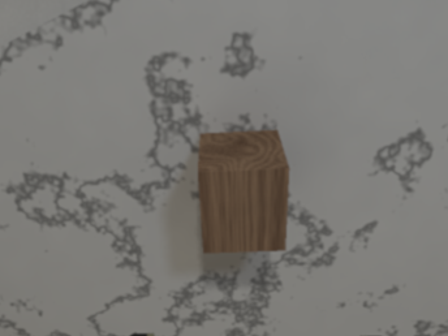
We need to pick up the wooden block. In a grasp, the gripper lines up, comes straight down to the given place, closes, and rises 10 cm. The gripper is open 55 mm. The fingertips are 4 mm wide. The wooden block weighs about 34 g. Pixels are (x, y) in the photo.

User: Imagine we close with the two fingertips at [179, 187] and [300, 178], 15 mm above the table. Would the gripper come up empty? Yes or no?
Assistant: No
